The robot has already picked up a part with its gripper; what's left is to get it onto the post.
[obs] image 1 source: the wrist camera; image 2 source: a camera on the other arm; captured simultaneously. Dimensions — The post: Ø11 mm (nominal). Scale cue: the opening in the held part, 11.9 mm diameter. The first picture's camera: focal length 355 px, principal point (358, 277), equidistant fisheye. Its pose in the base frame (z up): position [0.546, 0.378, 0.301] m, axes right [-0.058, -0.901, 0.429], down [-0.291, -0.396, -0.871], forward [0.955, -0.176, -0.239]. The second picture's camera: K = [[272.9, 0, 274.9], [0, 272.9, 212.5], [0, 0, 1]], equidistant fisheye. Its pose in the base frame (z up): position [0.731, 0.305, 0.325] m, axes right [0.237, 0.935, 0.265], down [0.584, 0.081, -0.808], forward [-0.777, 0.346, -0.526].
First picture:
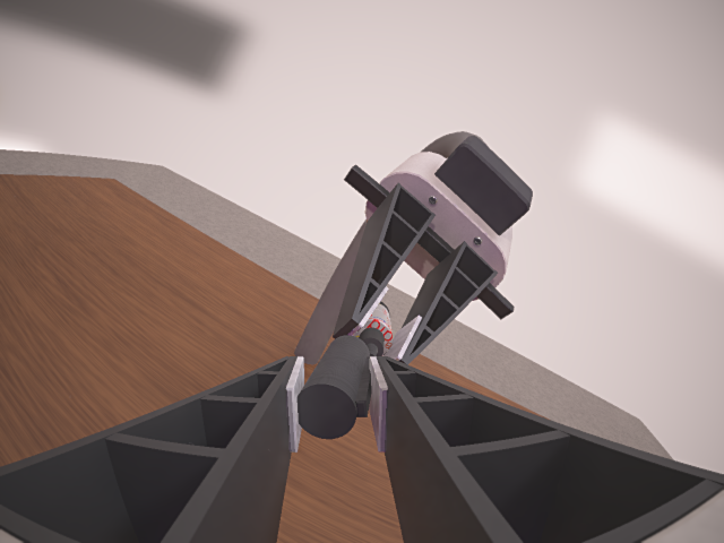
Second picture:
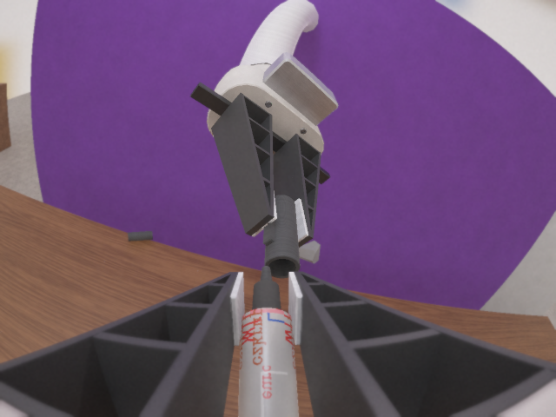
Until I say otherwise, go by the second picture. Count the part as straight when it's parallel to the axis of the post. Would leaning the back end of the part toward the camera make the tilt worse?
No
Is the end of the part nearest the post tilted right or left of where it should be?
left
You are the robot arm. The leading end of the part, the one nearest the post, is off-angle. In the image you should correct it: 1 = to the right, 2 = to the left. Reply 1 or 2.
1
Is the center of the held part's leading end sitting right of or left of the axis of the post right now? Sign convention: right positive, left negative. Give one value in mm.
7
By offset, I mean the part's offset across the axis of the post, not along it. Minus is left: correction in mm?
-7 mm
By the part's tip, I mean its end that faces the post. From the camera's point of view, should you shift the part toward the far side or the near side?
The near side
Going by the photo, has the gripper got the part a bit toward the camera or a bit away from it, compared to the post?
A bit away from the camera, 4 mm.
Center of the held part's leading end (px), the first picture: (348, 355)
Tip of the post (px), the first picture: (370, 357)
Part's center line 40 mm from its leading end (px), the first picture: (327, 406)
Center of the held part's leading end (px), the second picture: (282, 267)
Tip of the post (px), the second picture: (266, 268)
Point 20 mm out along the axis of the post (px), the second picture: (265, 233)
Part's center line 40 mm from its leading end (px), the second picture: (281, 209)
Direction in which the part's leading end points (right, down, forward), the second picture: [-0.01, 0.63, -0.78]
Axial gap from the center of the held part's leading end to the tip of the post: 3 mm
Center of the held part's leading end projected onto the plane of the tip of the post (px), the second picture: (282, 273)
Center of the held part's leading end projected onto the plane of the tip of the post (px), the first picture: (349, 353)
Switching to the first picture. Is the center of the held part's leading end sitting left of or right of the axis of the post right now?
Left
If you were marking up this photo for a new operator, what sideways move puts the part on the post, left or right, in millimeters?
Right, 8 mm
